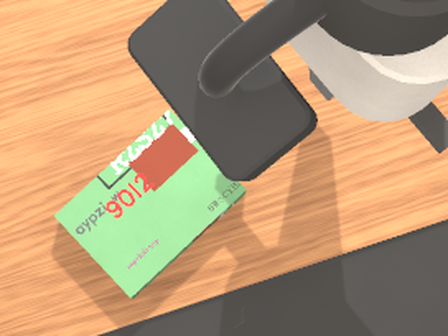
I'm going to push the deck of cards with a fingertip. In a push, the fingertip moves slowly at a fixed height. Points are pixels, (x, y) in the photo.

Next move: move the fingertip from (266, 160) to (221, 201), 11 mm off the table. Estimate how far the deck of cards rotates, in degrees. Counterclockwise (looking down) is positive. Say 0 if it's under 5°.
-9
